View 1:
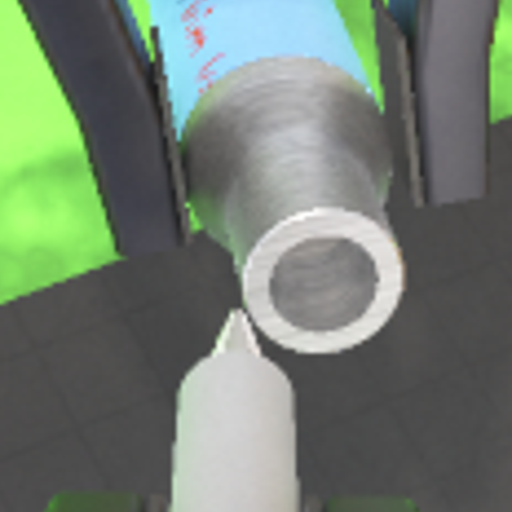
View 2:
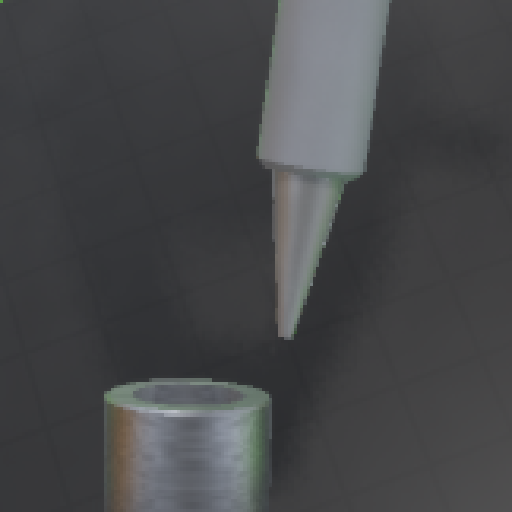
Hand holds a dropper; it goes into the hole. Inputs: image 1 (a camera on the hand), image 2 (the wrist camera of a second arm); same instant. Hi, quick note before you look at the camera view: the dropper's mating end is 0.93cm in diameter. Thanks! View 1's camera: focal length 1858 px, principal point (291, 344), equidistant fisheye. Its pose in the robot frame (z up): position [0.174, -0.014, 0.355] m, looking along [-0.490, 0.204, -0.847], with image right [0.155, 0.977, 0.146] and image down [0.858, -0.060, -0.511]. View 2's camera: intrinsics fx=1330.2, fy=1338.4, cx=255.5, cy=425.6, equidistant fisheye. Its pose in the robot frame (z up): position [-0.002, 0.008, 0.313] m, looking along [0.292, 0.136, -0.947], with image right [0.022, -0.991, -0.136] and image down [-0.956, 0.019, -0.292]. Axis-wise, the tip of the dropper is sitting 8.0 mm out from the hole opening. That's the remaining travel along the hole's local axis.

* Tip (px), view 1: (237, 316)
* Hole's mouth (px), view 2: (188, 394)
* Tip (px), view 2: (285, 336)
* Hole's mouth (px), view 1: (324, 284)
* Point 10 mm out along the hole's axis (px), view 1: (335, 322)
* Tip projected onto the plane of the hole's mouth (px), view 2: (282, 399)
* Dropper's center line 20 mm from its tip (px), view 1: (236, 395)
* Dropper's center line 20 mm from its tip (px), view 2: (308, 176)
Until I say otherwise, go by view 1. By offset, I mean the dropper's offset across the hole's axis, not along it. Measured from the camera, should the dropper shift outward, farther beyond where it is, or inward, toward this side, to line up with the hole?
Outward
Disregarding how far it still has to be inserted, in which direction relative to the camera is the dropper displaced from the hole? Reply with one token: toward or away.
toward
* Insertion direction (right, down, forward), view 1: [-0.13, -0.50, 0.85]
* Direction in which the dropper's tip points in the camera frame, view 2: [-0.14, 0.95, 0.27]
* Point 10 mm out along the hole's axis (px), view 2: (190, 315)
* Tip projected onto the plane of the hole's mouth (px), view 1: (231, 285)
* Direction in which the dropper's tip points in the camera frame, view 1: [-0.02, -0.47, 0.88]
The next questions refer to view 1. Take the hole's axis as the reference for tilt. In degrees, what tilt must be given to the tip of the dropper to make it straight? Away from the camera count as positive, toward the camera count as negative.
-4°
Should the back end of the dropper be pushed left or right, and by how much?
Right, 6°
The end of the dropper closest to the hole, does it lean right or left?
It leans right.
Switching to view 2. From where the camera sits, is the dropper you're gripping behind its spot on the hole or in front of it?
In front
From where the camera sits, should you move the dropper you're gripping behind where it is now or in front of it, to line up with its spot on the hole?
Behind
